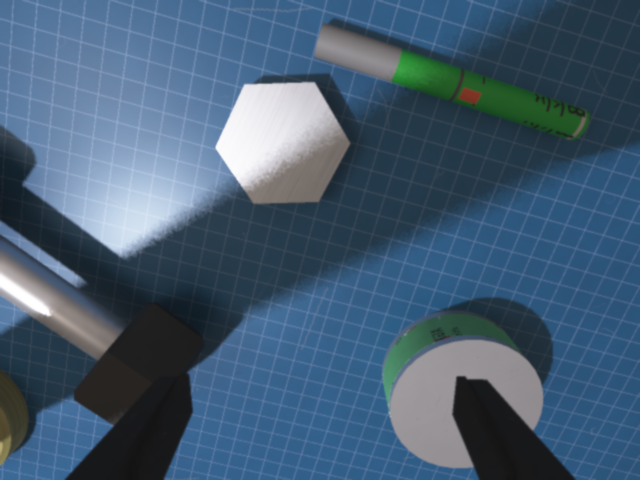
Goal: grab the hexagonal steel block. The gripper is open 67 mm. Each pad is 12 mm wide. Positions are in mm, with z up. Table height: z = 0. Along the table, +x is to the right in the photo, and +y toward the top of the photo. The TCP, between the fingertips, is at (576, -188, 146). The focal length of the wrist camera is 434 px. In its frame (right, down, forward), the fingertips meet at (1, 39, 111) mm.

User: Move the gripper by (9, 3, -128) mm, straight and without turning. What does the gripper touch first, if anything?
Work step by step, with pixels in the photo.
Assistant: Path of the gripper's tip: (322, 393) to (339, 238)
Height above the table: 146 mm to 18 mm
Nothing is in the way.
Answer: Nothing

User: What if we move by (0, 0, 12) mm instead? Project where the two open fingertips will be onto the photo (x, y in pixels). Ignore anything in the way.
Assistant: (176, 424) and (468, 427)
